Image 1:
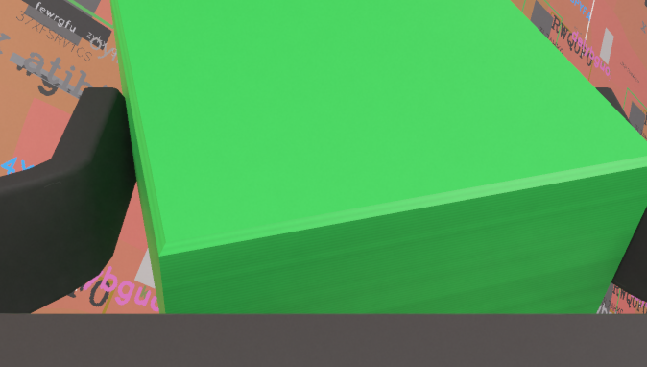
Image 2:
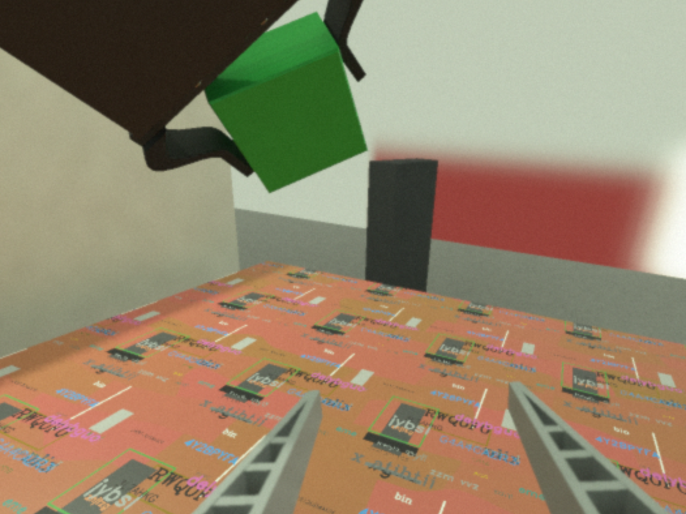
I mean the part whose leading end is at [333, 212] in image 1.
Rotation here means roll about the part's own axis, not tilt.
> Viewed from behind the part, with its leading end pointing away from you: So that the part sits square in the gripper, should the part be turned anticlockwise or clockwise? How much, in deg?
17 deg clockwise
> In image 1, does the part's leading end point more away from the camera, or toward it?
Away
